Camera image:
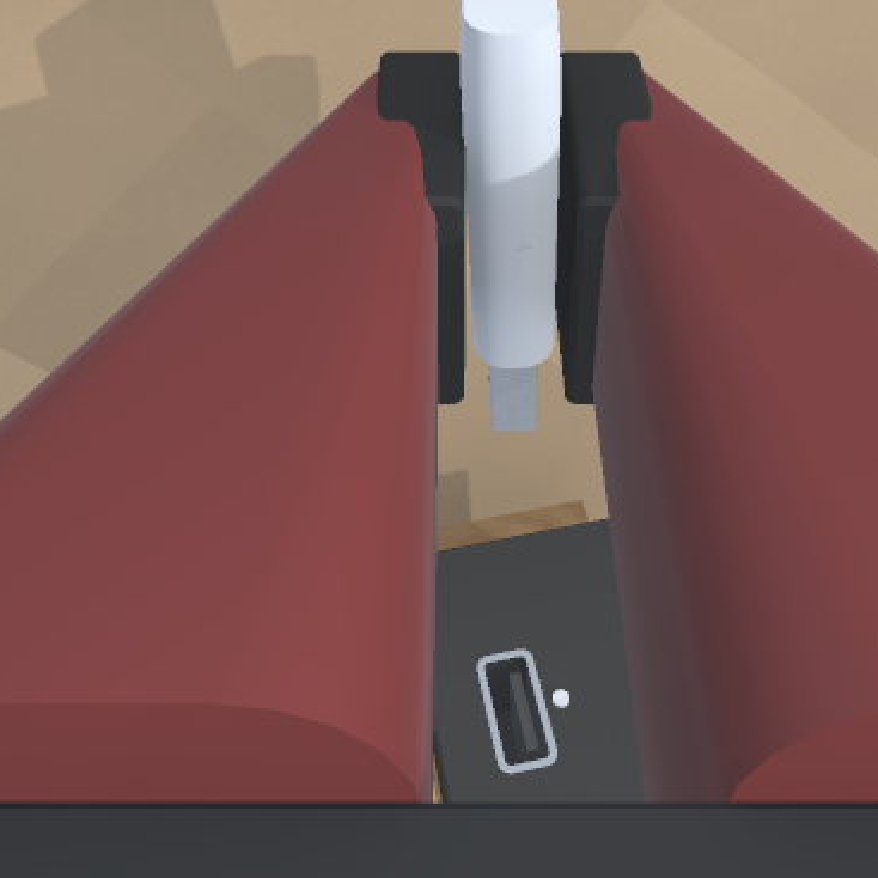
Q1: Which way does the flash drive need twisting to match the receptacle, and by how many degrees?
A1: Counterclockwise, 11°
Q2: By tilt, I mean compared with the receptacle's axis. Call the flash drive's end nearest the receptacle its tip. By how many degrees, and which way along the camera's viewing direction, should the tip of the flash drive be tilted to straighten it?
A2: 6° toward the camera
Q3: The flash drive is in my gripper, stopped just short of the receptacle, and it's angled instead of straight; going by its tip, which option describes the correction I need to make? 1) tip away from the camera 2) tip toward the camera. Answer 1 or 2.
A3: 2
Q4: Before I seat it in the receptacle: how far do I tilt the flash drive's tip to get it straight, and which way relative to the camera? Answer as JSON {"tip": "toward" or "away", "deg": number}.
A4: {"tip": "toward", "deg": 6}
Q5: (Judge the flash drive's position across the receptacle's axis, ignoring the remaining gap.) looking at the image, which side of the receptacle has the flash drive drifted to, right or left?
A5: right
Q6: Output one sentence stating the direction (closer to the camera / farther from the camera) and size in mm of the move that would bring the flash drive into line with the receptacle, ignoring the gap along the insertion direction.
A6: Move it 10.8 mm closer to the camera.
